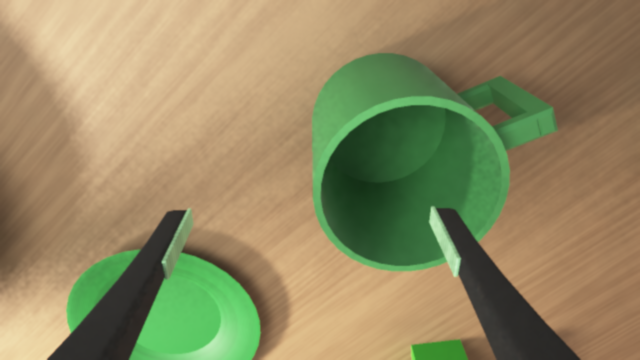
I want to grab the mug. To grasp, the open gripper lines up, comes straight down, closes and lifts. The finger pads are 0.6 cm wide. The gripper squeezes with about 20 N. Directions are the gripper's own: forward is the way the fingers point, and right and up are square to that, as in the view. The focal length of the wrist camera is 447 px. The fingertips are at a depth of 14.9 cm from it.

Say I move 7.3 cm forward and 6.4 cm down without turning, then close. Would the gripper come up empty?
Yes.
